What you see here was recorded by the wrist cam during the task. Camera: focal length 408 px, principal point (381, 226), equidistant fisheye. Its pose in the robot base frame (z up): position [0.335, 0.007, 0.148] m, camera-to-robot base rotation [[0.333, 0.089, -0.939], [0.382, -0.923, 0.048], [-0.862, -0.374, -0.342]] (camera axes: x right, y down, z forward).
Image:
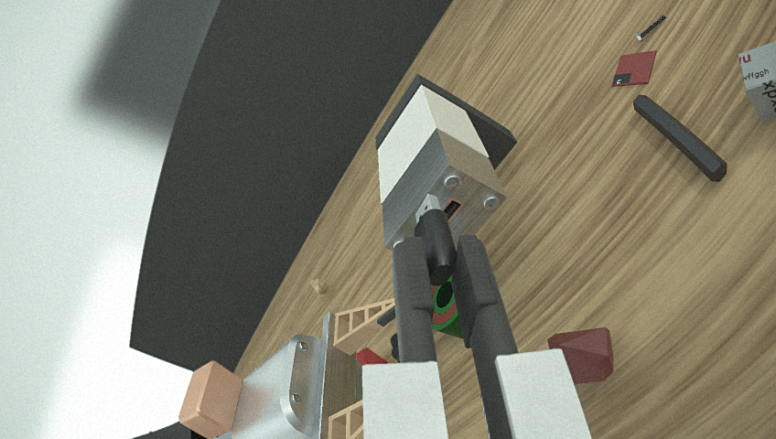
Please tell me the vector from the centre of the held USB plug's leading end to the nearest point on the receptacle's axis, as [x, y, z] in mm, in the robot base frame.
[-0.2, -0.3, -12.9]
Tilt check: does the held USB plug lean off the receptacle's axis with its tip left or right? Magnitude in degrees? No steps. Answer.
left, 1 degree
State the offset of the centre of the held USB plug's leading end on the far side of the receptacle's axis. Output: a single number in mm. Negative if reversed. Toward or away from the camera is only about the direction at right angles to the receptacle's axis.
-9.5
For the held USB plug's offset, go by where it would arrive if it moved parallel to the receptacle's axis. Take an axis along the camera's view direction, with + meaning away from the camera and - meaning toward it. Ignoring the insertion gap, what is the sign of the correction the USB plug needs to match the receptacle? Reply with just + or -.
+
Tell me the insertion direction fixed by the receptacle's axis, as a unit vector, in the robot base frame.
[-0.79, 0.61, 0.00]
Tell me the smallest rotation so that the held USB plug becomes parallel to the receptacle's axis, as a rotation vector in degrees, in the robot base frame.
[-1, -1, 0]
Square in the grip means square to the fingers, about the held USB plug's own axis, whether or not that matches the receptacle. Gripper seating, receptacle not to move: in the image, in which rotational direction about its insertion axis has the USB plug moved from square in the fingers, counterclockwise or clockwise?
Clockwise
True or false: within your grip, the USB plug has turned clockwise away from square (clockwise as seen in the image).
True
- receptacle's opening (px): (448, 212)
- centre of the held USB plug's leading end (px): (426, 205)
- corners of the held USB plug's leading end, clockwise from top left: (428, 193), (437, 196), (424, 217), (415, 214)
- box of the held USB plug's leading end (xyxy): [415, 193, 437, 217]
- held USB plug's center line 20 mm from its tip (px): (433, 237)
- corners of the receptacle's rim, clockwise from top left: (452, 199), (461, 204), (444, 224), (435, 219)
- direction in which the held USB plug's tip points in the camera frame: [-0.05, -0.64, 0.77]
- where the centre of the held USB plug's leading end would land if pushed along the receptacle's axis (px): (424, 199)
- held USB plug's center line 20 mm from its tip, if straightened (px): (432, 237)
